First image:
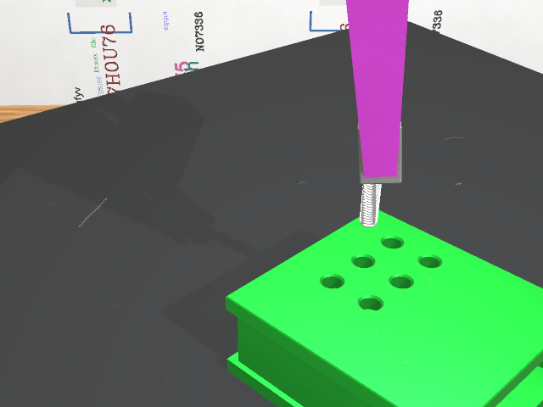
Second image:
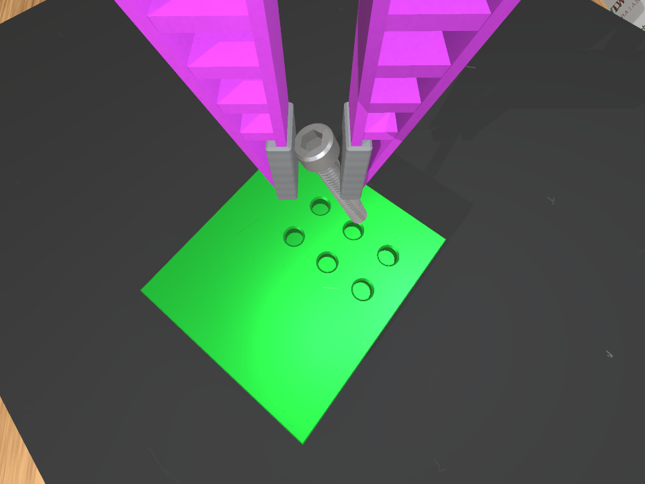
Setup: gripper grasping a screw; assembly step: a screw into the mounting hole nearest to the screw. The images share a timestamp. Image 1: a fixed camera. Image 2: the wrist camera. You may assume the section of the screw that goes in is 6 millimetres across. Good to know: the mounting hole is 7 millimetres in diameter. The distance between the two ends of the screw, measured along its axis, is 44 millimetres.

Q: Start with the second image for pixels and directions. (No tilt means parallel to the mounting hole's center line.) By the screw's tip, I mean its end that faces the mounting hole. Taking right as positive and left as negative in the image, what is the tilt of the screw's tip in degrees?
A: 19°
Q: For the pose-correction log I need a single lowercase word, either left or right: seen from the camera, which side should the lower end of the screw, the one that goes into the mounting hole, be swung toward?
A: left
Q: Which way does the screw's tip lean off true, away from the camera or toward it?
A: Away
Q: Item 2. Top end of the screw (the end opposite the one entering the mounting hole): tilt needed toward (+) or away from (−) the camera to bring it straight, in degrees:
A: -7°
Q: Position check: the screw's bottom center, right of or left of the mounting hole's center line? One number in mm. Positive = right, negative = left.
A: +0.3
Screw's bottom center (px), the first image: [368, 221]
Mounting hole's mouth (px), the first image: [363, 260]
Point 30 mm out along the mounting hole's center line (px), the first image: [369, 186]
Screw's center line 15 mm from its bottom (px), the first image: [371, 193]
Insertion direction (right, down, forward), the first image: [-0.01, 0.85, 0.53]
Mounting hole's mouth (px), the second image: [353, 230]
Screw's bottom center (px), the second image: [358, 215]
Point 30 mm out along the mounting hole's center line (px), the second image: [363, 195]
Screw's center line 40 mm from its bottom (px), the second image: [318, 151]
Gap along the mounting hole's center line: 16.3 mm
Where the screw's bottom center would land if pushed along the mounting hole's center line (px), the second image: [353, 231]
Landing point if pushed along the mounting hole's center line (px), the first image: [365, 260]
